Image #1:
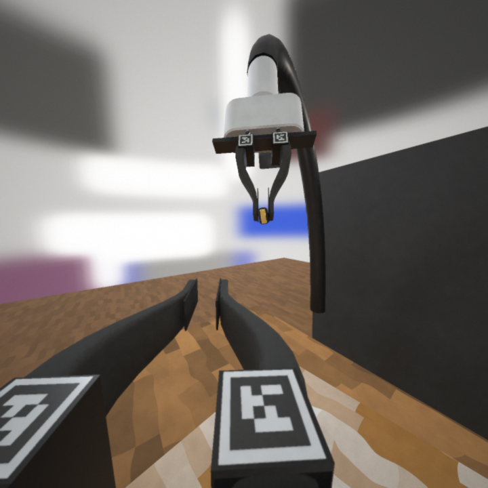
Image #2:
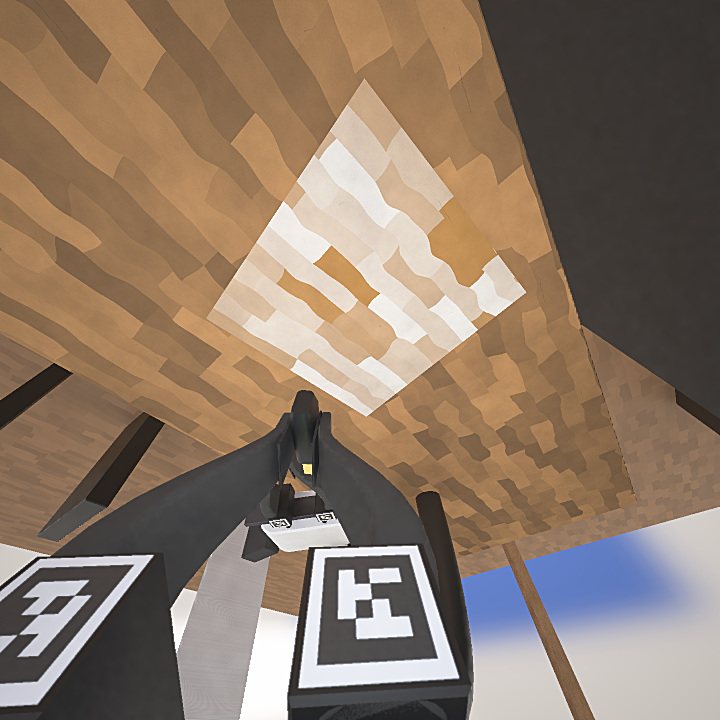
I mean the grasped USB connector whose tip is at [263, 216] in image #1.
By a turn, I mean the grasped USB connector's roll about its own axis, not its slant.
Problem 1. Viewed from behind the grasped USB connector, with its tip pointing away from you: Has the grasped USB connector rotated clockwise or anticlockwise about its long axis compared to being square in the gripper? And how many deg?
8 degrees clockwise
